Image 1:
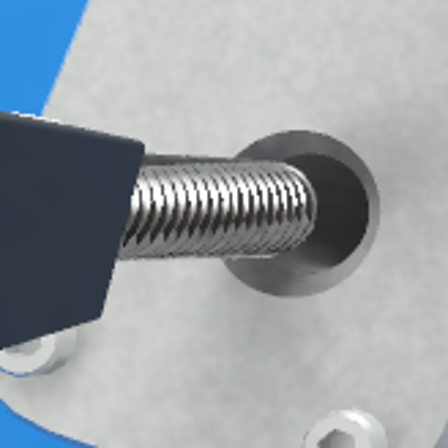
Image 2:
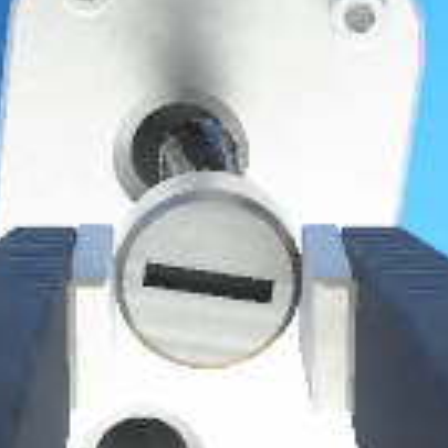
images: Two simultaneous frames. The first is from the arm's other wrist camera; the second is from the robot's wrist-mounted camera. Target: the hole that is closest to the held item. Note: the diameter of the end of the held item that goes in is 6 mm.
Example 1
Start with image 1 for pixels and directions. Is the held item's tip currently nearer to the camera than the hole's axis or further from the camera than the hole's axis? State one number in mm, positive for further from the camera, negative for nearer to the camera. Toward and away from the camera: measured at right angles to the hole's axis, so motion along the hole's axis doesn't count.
1.3
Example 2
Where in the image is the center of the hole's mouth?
(295, 213)
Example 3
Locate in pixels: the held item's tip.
(272, 208)
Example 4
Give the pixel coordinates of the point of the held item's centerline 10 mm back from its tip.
(167, 207)
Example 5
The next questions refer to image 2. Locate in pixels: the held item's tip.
(198, 155)
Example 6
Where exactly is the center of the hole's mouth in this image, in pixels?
(180, 155)
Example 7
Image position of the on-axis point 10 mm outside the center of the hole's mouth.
(182, 186)
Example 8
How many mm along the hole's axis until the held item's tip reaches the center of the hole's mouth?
0.1 mm
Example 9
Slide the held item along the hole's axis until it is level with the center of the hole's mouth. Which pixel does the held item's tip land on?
(198, 155)
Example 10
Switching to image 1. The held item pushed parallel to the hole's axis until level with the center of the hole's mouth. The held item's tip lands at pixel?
(273, 209)
